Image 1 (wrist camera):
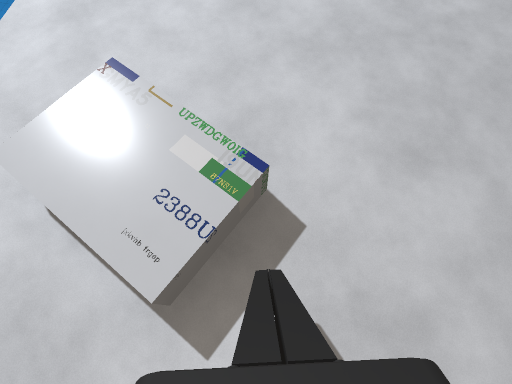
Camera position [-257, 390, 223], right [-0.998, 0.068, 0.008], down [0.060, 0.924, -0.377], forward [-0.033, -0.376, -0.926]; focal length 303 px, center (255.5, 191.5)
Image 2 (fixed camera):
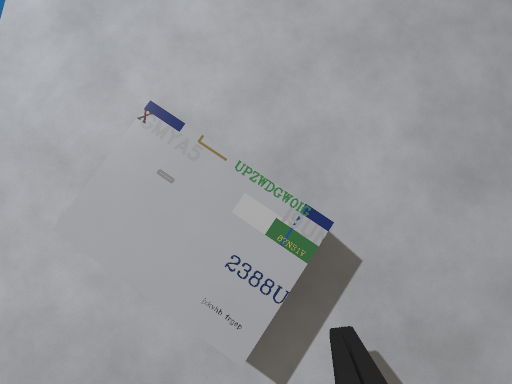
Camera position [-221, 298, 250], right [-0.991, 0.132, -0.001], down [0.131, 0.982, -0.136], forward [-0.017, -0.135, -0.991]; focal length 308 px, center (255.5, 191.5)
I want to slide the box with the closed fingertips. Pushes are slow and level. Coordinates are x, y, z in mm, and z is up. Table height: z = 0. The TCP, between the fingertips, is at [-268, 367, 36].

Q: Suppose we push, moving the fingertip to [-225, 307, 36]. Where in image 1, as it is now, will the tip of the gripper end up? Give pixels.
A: [197, 186]

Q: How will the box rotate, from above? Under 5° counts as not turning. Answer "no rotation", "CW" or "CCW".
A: CCW

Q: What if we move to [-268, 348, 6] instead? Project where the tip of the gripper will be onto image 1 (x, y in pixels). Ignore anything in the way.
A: [264, 250]

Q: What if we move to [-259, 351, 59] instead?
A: [252, 238]
